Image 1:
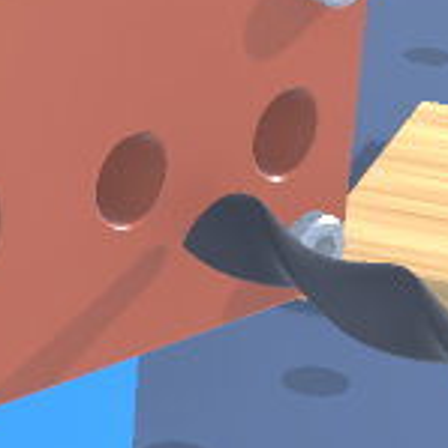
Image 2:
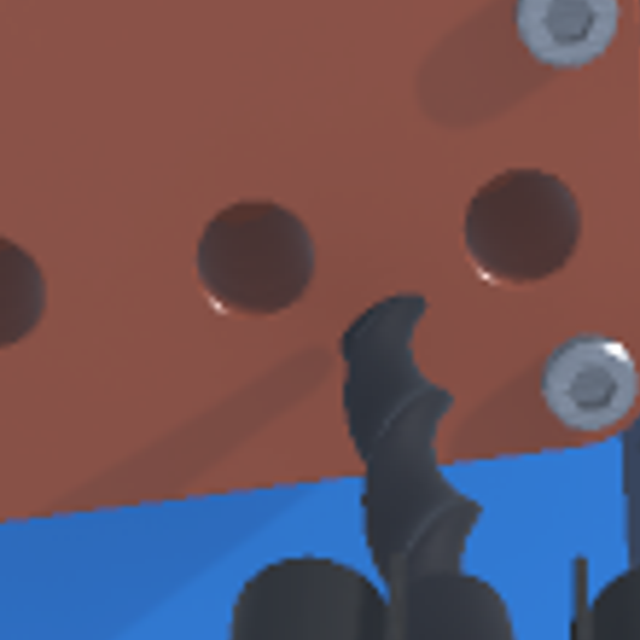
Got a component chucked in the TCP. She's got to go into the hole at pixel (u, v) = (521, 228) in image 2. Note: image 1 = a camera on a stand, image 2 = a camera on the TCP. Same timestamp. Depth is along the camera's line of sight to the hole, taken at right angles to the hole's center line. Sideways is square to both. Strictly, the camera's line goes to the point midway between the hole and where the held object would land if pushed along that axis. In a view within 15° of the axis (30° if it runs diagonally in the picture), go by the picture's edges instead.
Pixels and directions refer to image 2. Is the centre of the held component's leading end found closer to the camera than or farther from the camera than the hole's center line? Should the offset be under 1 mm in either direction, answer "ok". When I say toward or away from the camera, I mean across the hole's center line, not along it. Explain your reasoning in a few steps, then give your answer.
Image 2: leading end at (382, 325), hole at (521, 228)
Image 1: leading end at (212, 221), hole at (287, 134)
Let g be the gap along the axis, d the offset away from image 2's camera, and s the offset to the right in image 2
s ≈ -11.7 mm
In image 2 it looks 1.4 mm out along the axis: 0.34 g + 0.94 d + 0.08 s = 1.4
In image 1 it looks -3.2 mm out along the axis: 0.78 g + 0.43 d + 0.45 s = -3.2
Solving: g = 1.6 mm, d = 1.9 mm
=> Farther
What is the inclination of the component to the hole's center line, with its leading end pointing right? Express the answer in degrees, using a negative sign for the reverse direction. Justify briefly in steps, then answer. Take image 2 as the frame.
Leading end at (382, 325)
30 mm back along its center line: (418, 495)
If it were straight, that would be at (438, 491)
The difference has a component of 20.4 px left
At about 16.29 px/mm, that's 20.4 / 16.29 = 1.3 mm
Its rear end leans asin(1.3 / 30) = 2° that way, so its leading end points right
=> 2
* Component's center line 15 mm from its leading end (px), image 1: (332, 280)
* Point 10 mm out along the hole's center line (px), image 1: (369, 168)
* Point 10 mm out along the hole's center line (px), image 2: (545, 274)
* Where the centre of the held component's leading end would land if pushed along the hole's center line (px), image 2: (380, 317)
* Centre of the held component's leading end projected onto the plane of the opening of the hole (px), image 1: (198, 215)
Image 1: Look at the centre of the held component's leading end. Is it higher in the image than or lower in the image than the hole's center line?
Lower
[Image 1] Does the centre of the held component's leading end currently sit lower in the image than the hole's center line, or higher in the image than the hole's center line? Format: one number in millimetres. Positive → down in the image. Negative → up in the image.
9.6
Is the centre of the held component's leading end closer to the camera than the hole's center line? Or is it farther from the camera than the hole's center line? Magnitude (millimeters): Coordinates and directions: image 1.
6.9 mm closer
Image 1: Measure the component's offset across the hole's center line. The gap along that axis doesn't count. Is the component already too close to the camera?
Yes
